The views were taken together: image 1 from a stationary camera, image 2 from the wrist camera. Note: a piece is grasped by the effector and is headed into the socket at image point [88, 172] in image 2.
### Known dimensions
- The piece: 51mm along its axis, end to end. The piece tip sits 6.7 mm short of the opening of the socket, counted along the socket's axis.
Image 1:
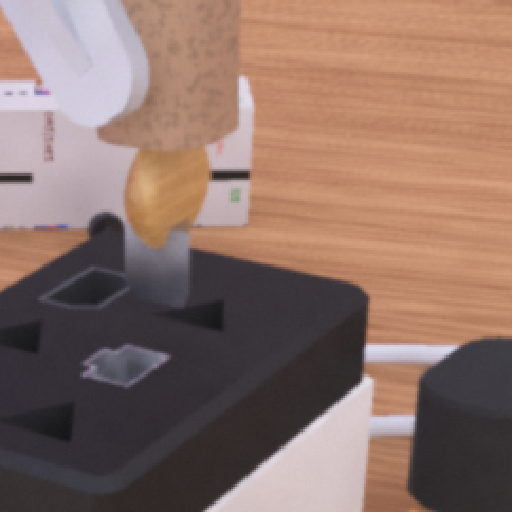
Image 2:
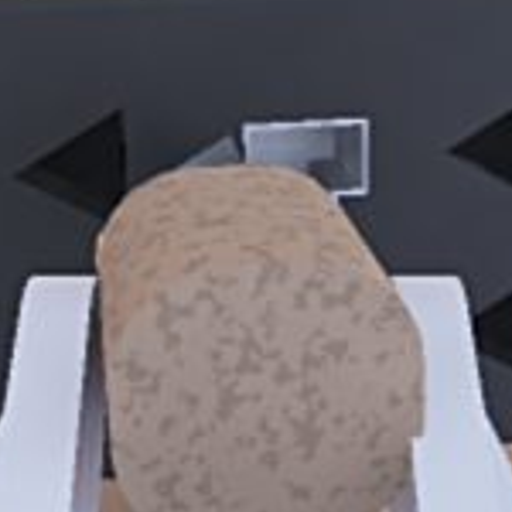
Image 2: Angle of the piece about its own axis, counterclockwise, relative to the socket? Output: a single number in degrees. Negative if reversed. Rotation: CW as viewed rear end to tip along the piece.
0.0
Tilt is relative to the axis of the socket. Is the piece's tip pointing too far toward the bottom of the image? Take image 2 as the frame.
No
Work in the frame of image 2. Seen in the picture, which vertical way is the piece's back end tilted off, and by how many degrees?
Down, 2.4°
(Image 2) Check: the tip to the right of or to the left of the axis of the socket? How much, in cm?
1.04 cm right
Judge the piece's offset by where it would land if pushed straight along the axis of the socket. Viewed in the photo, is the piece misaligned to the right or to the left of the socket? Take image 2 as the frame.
Right
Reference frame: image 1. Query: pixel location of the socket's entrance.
[200, 315]
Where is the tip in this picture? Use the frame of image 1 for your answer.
[167, 298]
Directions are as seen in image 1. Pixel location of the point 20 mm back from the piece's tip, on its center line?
[167, 178]
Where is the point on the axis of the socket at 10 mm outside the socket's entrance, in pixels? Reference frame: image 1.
[202, 258]
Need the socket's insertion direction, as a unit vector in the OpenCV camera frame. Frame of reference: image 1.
[0.04, 0.86, 0.51]
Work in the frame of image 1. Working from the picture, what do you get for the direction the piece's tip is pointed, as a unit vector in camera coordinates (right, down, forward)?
[0.07, 0.87, 0.48]
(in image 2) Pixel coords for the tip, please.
[193, 185]
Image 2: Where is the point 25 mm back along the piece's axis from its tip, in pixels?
[222, 271]
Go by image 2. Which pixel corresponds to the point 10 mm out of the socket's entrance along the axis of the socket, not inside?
[91, 196]
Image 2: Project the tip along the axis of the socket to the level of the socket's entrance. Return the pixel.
[187, 170]
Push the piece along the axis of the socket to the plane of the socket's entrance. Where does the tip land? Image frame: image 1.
[166, 336]
